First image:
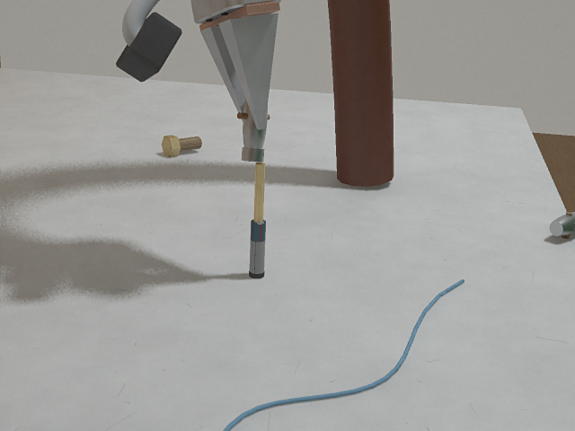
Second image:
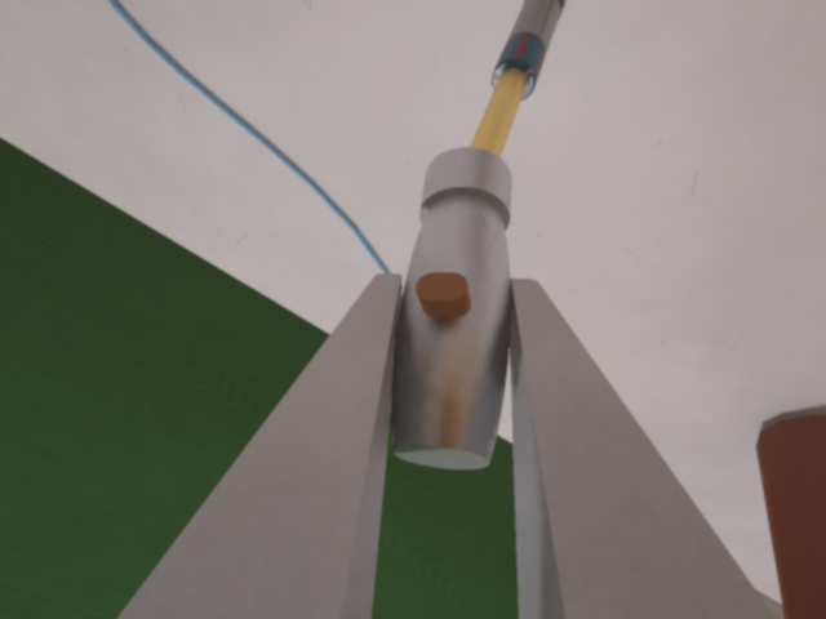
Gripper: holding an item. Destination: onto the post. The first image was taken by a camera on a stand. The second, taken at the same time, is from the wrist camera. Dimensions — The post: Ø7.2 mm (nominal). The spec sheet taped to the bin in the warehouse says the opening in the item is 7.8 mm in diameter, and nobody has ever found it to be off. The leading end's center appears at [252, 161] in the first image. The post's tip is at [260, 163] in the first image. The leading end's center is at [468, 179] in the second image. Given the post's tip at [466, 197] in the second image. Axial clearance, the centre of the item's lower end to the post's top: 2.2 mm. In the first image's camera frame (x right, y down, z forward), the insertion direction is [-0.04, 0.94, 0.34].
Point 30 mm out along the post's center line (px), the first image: [261, 123]
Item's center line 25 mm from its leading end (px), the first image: [254, 126]
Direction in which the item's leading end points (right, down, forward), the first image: [-0.07, 0.99, 0.12]
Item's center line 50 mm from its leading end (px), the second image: [442, 442]
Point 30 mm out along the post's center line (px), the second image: [421, 311]
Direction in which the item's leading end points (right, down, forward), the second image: [0.13, -0.87, 0.48]
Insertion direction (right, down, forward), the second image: [0.32, -0.77, 0.55]
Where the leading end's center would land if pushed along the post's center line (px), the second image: [470, 172]
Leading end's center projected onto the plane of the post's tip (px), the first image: [252, 163]
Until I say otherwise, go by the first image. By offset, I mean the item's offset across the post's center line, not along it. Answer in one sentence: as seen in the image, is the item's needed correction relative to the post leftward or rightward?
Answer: Its needed correction is rightward.
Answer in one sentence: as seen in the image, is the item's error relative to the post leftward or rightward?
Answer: Its error is leftward.
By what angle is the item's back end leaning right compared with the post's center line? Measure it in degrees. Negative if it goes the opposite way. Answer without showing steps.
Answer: 2
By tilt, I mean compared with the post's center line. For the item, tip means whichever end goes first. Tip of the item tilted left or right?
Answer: Left
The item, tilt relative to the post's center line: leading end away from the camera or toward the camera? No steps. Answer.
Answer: Toward
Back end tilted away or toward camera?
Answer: away
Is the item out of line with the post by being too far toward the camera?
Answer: Yes
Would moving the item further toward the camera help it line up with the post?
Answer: No
